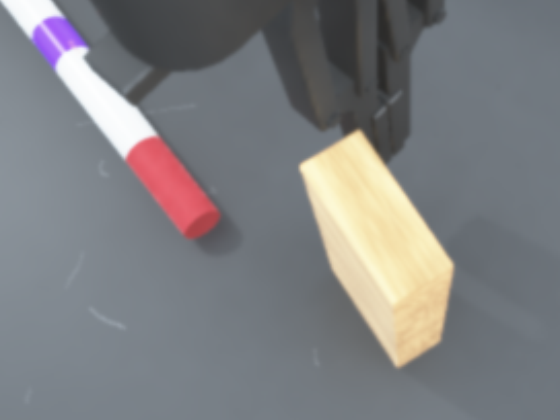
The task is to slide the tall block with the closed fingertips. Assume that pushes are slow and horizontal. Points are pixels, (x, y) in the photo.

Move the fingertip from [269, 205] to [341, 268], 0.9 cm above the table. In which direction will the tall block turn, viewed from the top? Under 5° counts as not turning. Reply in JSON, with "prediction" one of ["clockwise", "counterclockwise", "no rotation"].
{"prediction": "no rotation"}
